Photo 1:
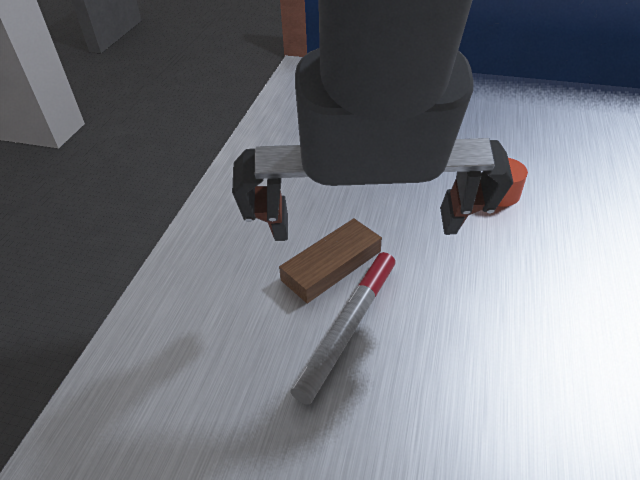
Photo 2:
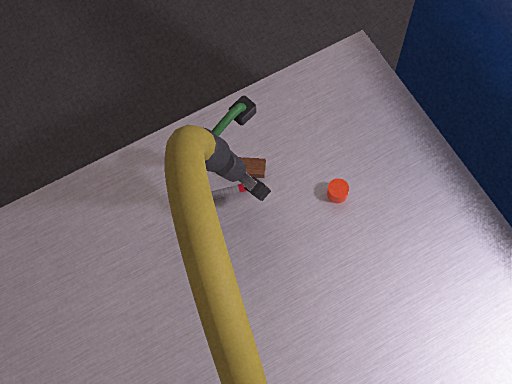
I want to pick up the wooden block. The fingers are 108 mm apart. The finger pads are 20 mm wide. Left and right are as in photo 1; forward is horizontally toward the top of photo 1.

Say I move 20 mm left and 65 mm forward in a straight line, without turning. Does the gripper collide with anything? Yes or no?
No
